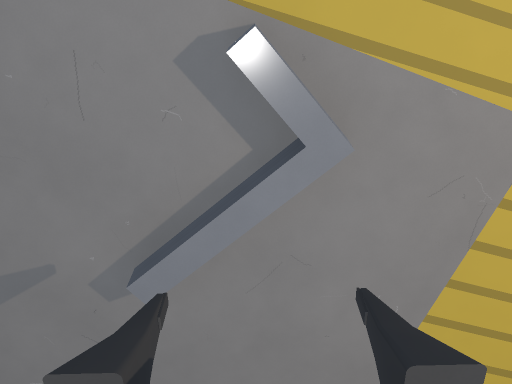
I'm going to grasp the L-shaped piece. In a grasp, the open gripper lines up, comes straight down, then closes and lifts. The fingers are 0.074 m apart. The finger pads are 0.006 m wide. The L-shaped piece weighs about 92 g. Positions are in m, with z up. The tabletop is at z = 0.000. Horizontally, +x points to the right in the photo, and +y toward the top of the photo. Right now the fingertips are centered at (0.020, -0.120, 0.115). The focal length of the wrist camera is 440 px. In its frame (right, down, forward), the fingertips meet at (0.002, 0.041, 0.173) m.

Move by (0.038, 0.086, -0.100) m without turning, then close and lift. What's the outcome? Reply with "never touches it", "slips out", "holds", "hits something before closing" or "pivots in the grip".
hits something before closing

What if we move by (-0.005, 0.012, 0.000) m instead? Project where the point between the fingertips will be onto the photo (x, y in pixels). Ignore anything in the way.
(248, 270)

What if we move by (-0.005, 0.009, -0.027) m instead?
(249, 241)

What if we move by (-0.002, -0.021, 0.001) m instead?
(256, 337)
